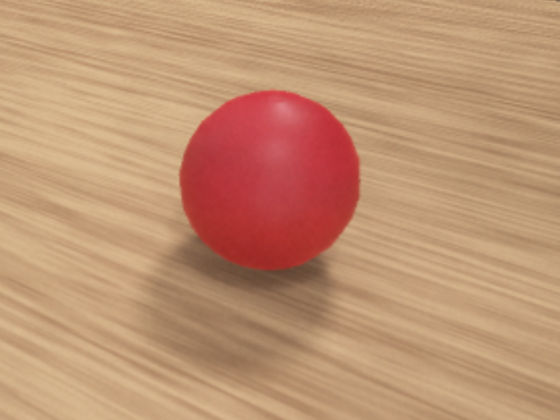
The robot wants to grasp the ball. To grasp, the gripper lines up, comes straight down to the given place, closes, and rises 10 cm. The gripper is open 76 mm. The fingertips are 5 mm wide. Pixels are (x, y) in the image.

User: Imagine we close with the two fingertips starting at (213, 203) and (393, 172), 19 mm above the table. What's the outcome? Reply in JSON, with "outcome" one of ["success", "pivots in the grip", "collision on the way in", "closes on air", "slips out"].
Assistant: {"outcome": "collision on the way in"}
